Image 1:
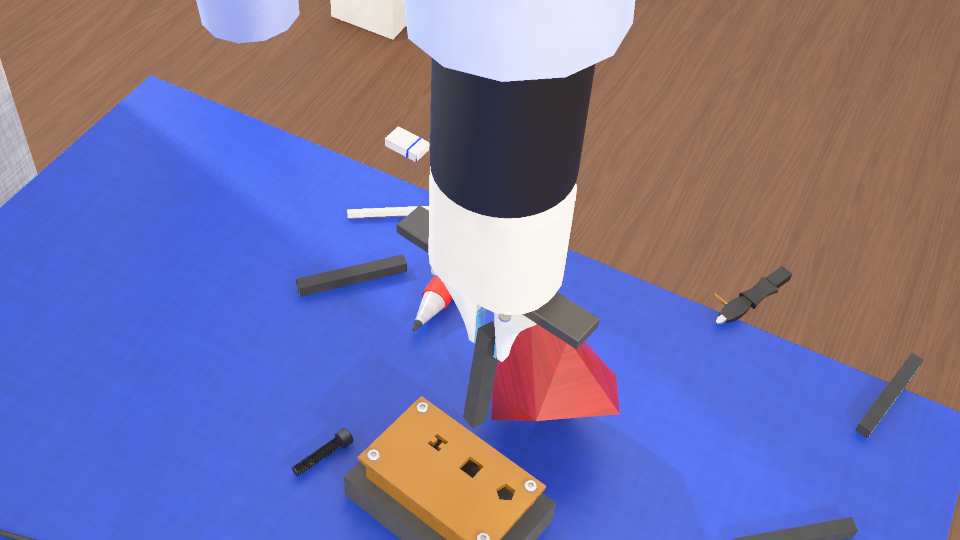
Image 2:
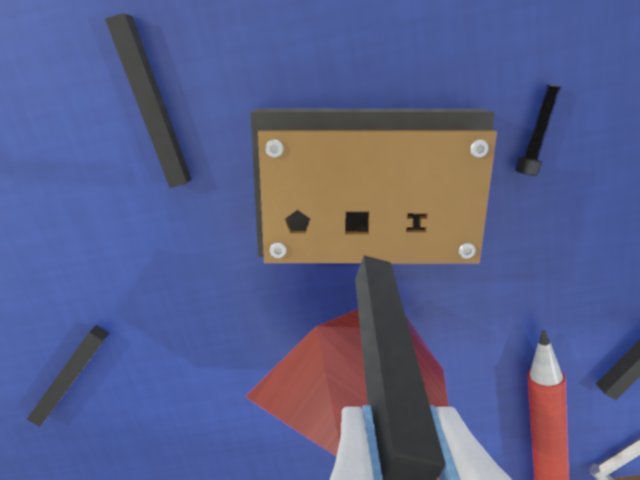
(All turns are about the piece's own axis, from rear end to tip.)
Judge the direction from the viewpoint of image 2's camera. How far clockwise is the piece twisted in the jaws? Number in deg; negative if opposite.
15
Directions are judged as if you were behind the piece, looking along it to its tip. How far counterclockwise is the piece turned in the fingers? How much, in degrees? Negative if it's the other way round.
-15
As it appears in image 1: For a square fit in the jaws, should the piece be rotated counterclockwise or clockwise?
Counterclockwise
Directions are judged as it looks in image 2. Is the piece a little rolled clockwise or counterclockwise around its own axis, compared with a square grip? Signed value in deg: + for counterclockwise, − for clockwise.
-15
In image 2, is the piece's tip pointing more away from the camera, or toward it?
Away
